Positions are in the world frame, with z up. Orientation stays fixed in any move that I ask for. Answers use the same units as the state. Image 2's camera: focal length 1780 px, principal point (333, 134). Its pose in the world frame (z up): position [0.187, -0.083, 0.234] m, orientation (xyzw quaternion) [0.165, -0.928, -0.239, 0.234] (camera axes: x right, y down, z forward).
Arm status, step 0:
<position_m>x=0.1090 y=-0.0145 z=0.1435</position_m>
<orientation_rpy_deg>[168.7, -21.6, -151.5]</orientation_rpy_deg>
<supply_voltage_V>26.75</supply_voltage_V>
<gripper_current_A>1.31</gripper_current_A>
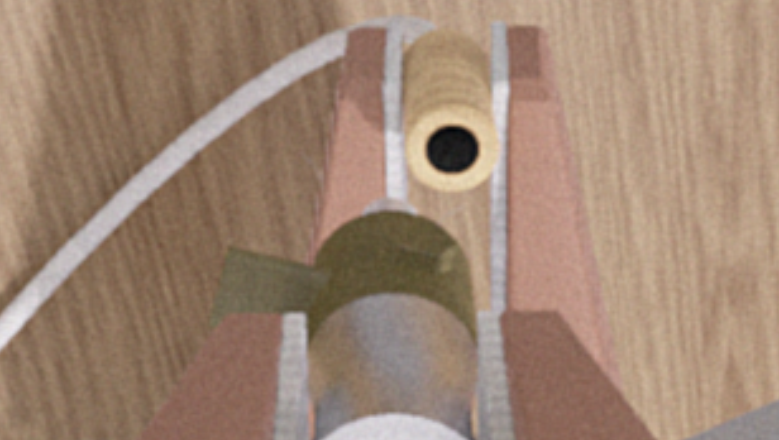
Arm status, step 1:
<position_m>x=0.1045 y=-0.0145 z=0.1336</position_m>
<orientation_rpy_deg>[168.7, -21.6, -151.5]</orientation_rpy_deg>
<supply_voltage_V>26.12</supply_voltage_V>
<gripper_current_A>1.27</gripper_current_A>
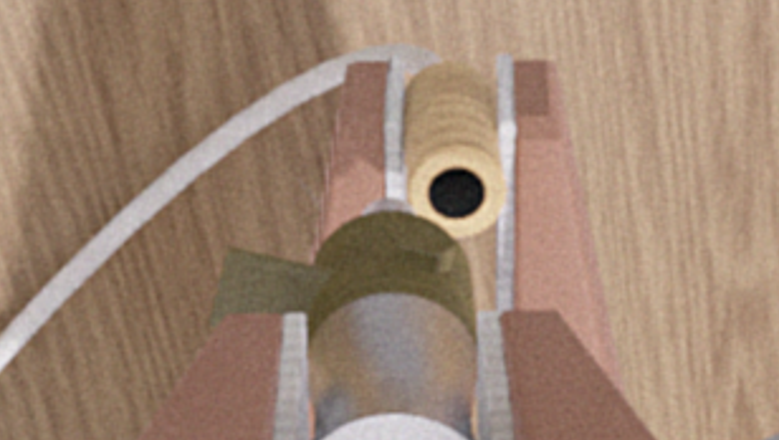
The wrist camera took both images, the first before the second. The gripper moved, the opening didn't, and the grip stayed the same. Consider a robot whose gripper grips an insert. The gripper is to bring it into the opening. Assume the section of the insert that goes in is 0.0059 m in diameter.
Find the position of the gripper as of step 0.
x=0.1090 y=-0.0145 z=0.1435

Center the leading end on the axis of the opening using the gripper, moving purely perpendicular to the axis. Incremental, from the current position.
x=-0.0044 y=-0.0056 z=0.0020
